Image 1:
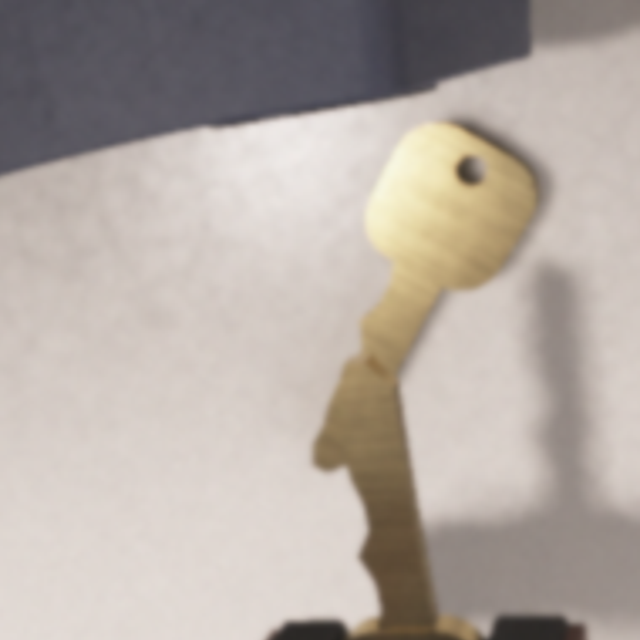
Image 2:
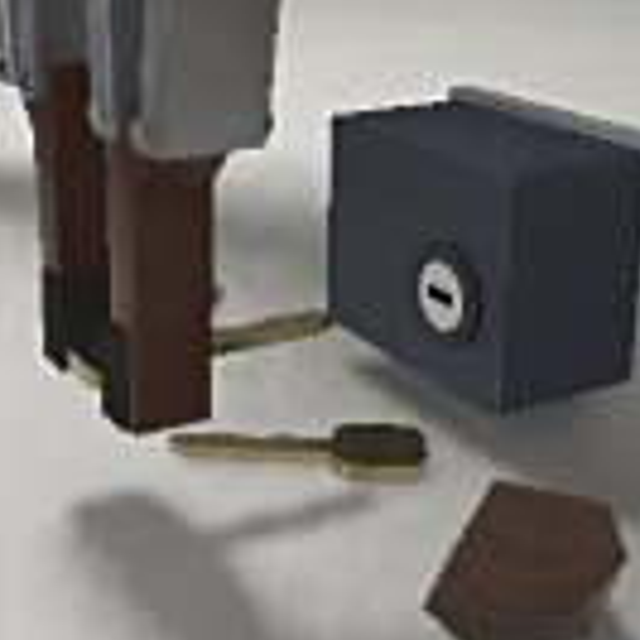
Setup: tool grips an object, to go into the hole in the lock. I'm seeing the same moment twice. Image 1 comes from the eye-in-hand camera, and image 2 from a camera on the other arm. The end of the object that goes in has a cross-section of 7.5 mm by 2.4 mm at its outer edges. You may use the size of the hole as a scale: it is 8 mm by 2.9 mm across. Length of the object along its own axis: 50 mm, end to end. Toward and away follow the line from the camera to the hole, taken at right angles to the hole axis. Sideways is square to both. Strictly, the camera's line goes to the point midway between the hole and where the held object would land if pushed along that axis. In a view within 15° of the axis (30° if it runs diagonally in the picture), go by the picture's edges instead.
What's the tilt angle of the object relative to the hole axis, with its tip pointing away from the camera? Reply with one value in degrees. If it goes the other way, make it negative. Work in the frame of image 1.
0
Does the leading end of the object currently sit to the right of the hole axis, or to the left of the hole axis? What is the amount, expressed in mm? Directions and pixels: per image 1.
0.0 mm
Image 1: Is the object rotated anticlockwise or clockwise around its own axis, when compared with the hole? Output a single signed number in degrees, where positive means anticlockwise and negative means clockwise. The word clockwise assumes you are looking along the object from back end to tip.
0
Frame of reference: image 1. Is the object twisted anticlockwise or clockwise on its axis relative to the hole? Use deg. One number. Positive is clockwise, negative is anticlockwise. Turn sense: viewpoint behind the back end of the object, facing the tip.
0
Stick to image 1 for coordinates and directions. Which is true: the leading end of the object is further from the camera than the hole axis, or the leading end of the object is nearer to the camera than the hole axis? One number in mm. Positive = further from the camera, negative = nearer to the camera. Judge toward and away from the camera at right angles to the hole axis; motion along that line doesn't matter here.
0.0
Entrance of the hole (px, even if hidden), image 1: (323, 105)
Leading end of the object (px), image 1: (357, 359)
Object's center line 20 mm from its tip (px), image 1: (387, 532)
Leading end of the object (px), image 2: (327, 318)
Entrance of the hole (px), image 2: (440, 296)
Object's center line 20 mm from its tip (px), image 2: (233, 337)
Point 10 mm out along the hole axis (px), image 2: (398, 304)
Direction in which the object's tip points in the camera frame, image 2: [0.89, -0.14, 0.43]
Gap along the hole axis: 26.0 mm
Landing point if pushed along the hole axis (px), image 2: (440, 296)
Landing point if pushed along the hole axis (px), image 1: (323, 105)
